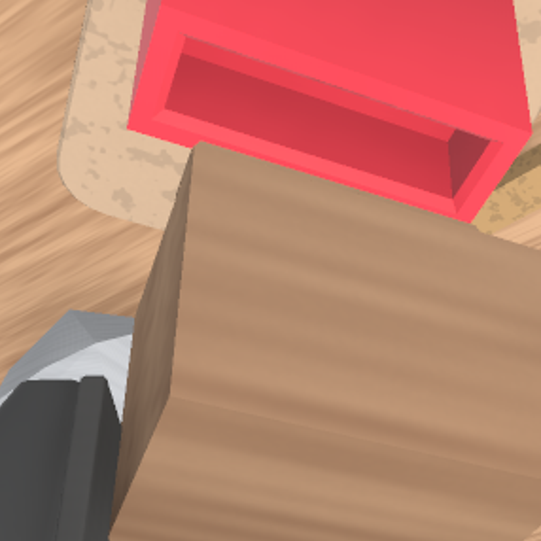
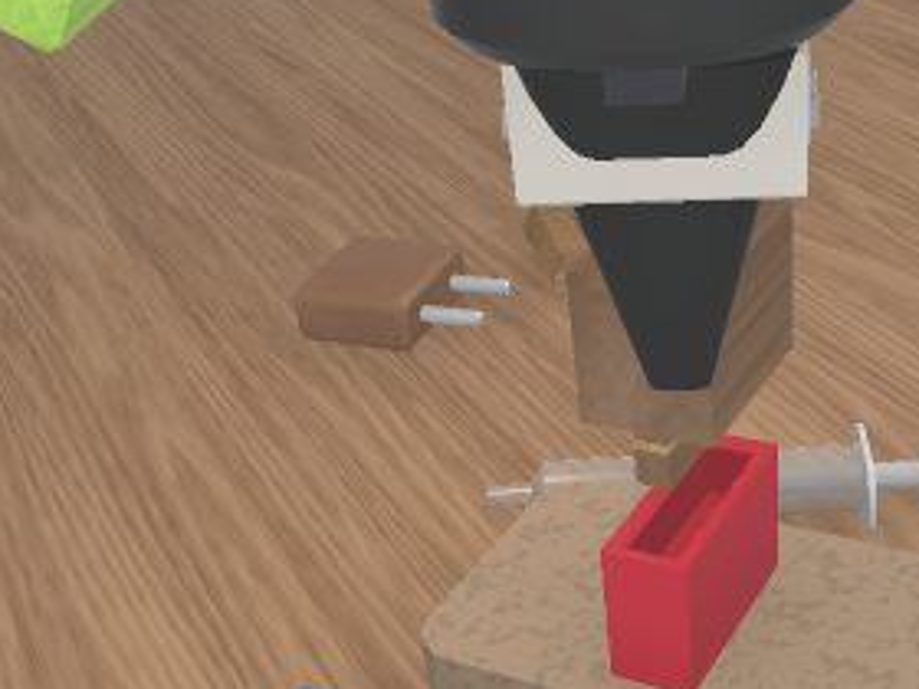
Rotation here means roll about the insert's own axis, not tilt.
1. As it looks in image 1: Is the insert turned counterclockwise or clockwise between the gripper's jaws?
Clockwise

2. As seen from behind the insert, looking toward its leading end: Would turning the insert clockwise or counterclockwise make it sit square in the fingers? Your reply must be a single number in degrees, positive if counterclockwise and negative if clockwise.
21.7

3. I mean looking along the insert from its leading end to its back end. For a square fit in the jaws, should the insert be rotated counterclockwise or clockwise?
Clockwise

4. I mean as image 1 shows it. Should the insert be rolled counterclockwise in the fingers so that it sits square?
Yes
